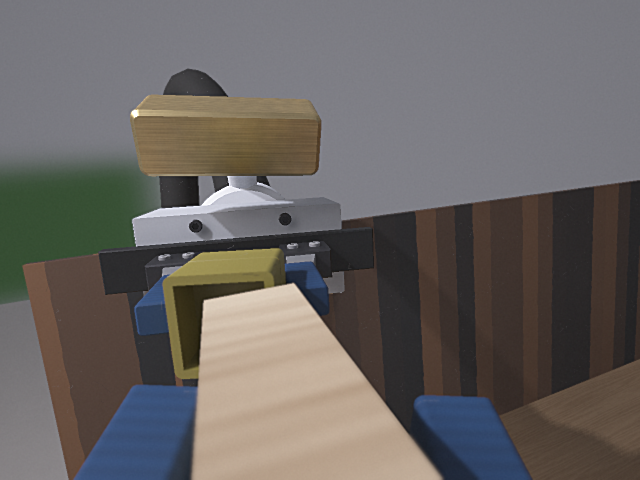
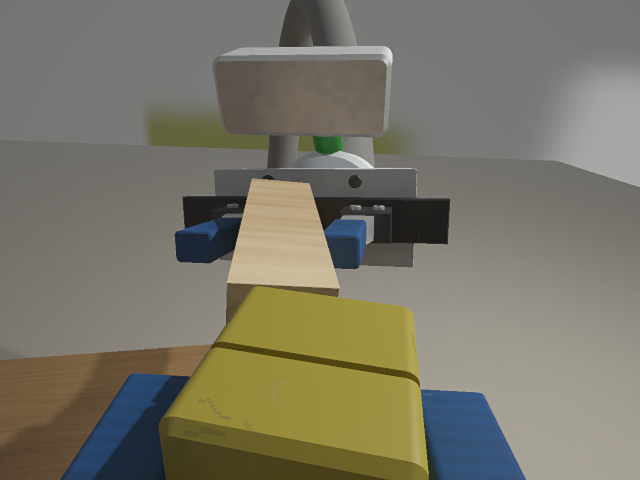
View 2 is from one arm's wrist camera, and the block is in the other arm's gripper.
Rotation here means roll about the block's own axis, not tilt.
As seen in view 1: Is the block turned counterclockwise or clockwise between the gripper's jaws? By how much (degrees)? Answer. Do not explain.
9.1° counterclockwise
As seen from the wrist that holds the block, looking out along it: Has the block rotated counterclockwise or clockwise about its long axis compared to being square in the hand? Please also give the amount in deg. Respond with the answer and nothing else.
9.1° counterclockwise
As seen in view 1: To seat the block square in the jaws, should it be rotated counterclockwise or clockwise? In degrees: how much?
9.1° clockwise
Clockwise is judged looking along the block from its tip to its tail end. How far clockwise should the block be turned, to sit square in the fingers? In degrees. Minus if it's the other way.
-9.1
